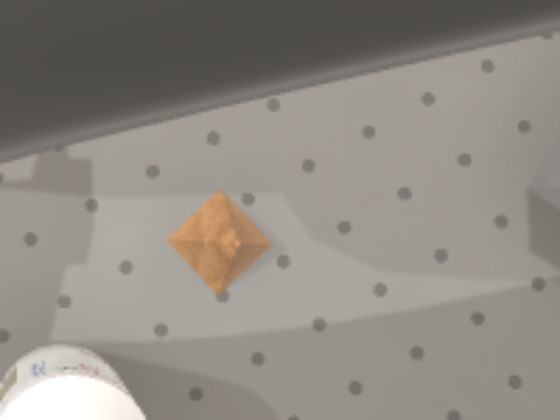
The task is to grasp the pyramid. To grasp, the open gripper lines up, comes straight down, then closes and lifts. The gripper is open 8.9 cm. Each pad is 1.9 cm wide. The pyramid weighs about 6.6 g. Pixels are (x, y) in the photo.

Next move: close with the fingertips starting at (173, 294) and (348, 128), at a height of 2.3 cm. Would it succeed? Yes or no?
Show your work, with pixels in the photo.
Way in: clear.
The fingers overlap it by 1.4 cm from their tips.
Width at the pads: 1.0 cm
Once gripped, the pads press on it about 20° from head-on.
Weight: about 6.6 g
Center of mass: (223, 242), 0.0 cm horizontally from the middle of where it's gripped
The pads can hold that.
Answer: Yes
